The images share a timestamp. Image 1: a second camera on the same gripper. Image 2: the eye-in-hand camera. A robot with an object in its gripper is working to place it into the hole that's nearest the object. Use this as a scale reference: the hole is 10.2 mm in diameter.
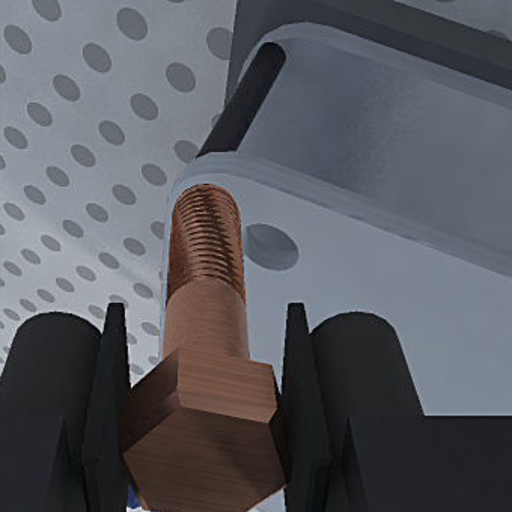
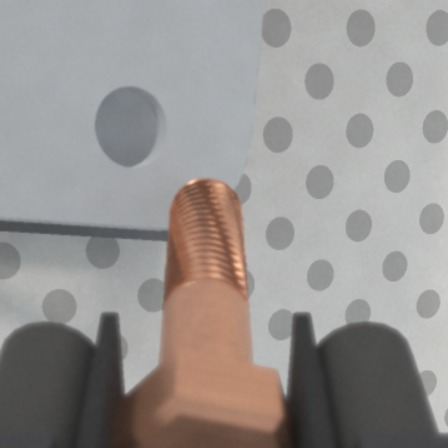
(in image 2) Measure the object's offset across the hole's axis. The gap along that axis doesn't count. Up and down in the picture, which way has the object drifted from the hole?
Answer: Down

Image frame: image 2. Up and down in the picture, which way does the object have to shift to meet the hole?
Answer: Up

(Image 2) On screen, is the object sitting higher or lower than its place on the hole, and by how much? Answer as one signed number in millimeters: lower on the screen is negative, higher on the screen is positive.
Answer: -10.8 mm

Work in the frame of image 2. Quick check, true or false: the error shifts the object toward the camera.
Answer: False

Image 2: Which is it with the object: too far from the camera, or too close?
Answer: Too far from the camera, 8.0 mm.

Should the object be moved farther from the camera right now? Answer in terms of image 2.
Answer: No

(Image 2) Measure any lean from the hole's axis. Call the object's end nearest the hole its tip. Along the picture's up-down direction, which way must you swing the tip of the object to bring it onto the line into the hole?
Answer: Downward

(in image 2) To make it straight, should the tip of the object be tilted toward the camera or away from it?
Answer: The tip should be tilted 23° toward the camera.

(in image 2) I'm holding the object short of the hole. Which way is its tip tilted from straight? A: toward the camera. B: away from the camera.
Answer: B
